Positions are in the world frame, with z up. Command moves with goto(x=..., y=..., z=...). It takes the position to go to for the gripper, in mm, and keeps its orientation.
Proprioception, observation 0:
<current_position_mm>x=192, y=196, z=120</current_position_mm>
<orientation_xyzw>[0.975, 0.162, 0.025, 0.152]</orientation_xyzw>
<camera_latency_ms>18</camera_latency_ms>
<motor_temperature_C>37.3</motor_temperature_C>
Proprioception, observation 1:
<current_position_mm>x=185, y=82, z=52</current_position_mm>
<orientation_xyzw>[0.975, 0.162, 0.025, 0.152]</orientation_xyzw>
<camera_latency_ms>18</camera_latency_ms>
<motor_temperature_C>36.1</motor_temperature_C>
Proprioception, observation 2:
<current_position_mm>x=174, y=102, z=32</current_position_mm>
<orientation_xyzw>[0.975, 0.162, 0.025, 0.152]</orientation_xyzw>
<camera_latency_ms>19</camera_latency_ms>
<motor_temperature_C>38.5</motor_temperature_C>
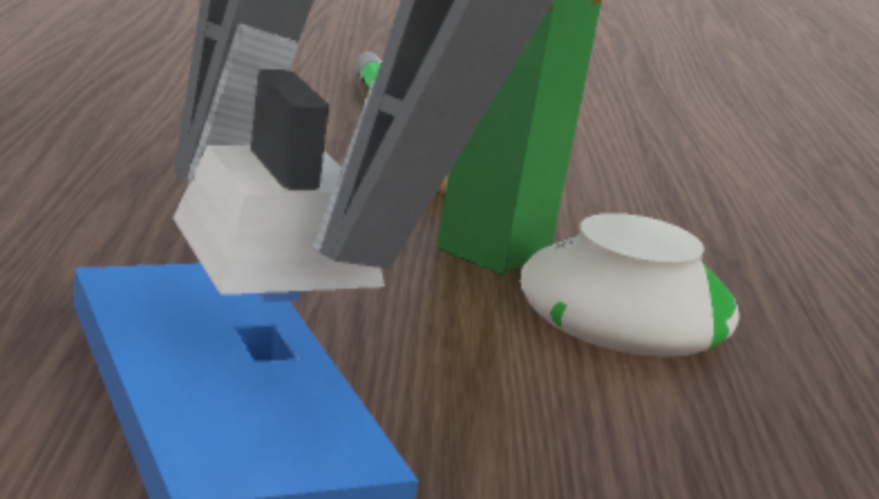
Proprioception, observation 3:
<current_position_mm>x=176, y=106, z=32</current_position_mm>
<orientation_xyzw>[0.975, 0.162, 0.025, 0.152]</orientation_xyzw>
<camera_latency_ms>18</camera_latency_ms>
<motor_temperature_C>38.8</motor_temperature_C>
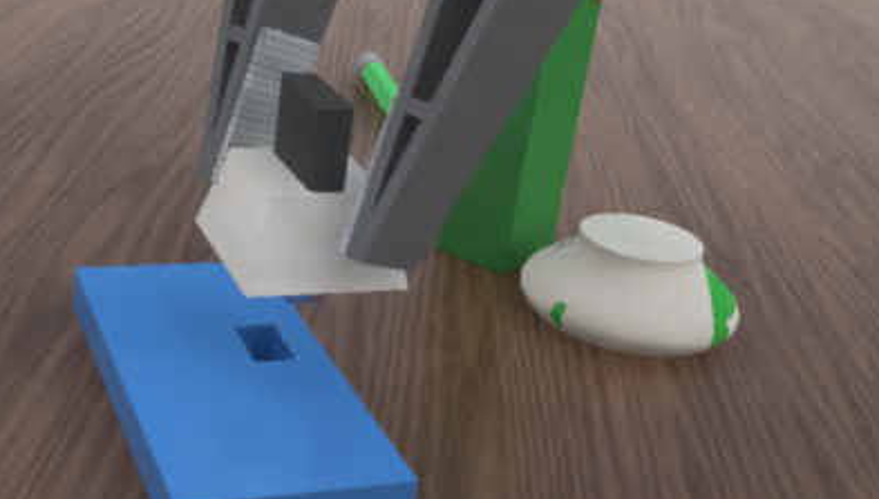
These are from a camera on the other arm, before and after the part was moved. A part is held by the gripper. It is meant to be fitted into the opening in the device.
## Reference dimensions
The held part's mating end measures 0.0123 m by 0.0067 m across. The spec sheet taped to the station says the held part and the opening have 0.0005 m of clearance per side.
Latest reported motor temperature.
38.8 C

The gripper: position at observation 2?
x=174, y=102, z=32

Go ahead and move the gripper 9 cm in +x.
goto(x=266, y=106, z=32)
